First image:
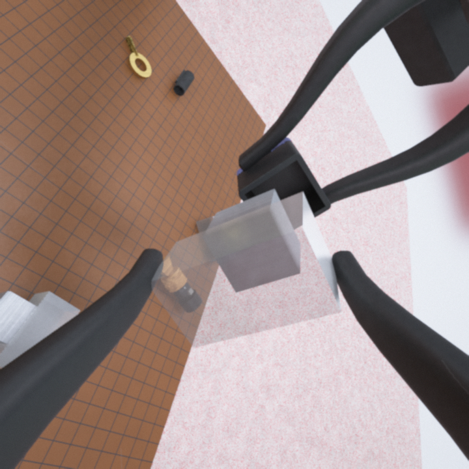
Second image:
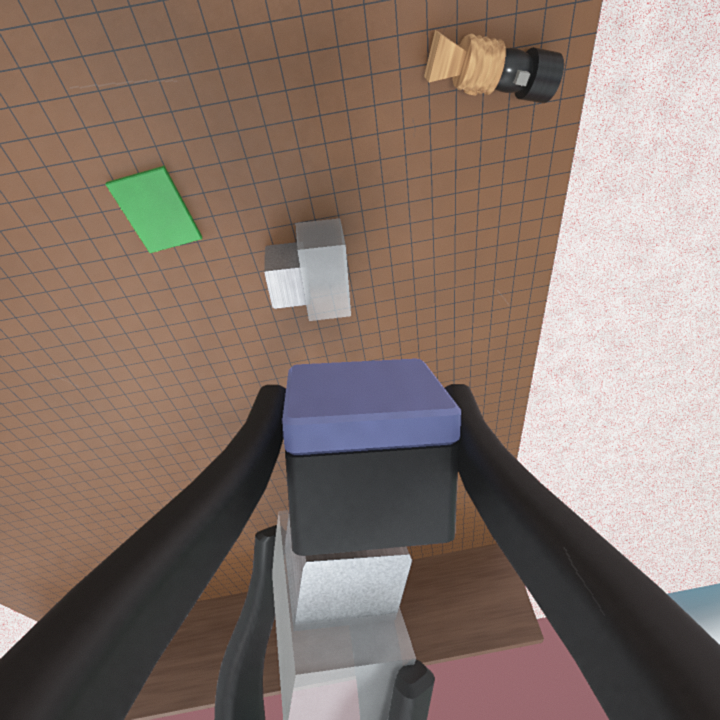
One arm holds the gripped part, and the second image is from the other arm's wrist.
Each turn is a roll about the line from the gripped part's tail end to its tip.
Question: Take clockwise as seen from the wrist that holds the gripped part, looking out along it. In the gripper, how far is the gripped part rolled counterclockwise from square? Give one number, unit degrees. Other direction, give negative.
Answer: +27.0
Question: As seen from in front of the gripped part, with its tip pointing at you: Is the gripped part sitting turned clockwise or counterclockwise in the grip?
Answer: clockwise
